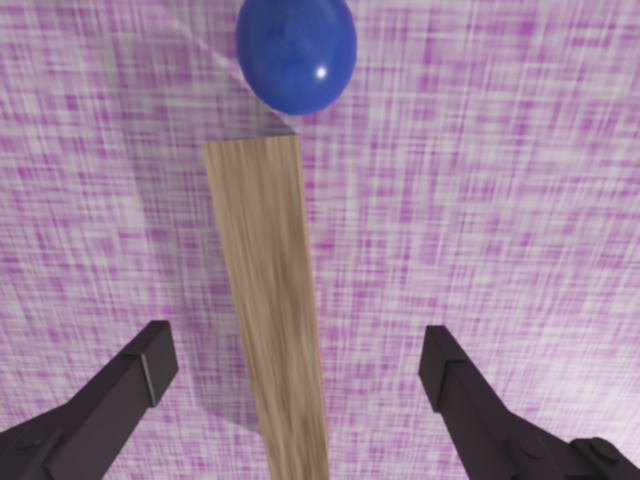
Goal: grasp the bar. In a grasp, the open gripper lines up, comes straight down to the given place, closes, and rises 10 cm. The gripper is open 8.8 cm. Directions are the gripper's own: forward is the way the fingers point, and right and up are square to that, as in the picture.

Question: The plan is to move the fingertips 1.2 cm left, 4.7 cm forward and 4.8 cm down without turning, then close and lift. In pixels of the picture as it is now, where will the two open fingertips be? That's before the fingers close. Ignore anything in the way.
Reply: (207, 357) and (361, 360)

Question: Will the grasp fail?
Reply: Yes.

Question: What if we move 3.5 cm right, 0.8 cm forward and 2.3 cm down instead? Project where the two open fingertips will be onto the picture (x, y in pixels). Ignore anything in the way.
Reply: (278, 380) and (492, 384)

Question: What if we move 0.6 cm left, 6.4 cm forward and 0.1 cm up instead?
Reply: (218, 266) and (373, 269)
